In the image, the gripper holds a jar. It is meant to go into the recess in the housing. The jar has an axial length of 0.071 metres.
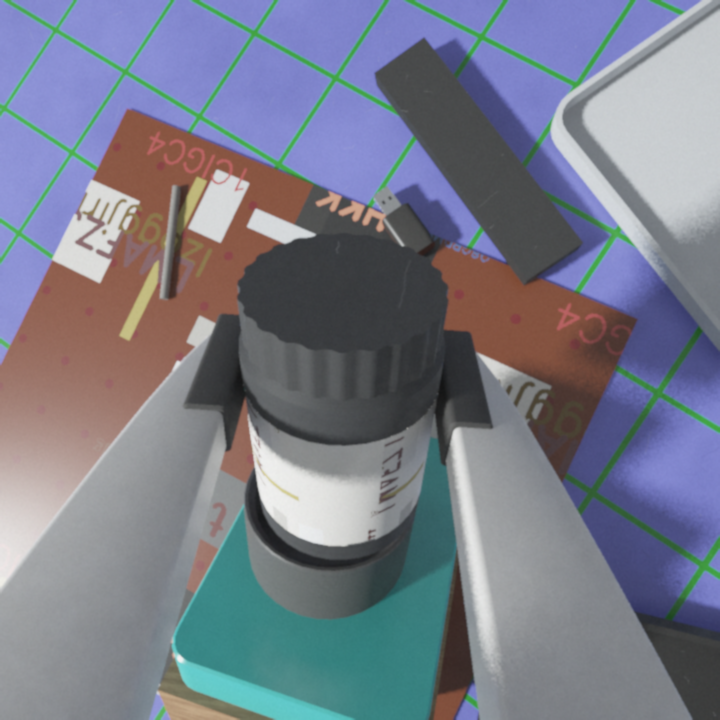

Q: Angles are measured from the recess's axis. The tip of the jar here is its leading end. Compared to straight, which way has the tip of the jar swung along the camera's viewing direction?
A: Away from the camera

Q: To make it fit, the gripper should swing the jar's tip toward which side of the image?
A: Left

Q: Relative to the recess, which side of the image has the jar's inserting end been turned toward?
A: Right

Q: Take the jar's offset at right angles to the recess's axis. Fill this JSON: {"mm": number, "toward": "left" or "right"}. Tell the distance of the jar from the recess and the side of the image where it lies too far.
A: {"mm": 2.6, "toward": "right"}

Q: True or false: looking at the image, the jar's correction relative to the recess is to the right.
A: False

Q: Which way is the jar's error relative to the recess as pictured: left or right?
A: Right

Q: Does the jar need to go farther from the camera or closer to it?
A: Farther from the camera, by 6.1 mm.
